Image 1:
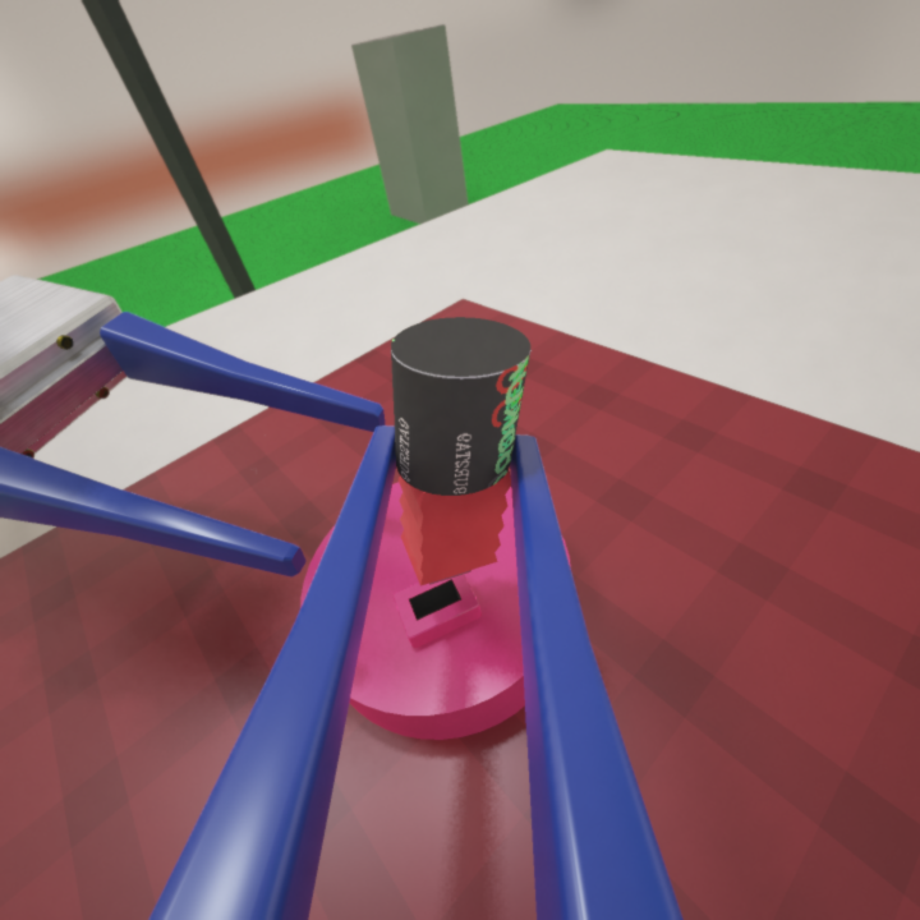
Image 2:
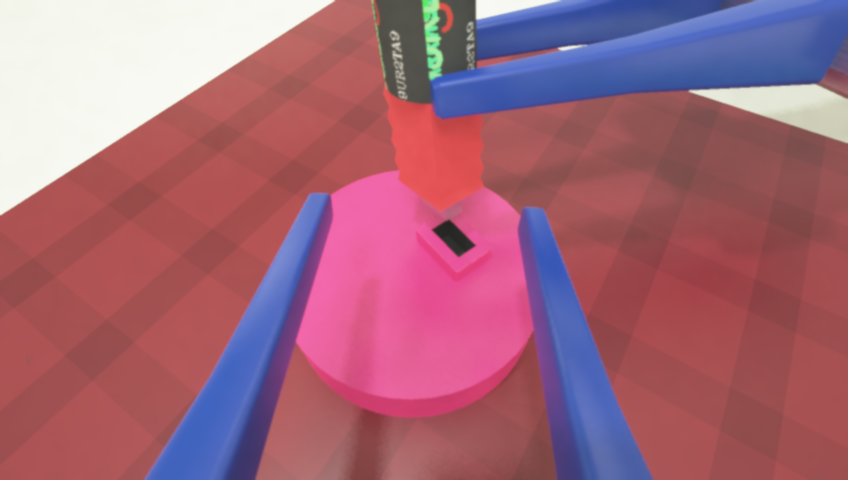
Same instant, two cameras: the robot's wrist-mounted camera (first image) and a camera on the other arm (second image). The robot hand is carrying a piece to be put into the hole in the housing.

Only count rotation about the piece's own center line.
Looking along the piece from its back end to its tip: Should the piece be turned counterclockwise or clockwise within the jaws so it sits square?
Clockwise

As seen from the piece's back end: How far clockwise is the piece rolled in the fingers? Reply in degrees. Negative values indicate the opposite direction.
-25

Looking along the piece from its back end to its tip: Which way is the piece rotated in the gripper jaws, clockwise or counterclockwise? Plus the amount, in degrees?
25 degrees counterclockwise

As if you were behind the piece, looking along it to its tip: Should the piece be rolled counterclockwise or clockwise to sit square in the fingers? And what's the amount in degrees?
25 degrees clockwise

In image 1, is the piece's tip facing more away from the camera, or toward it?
Away
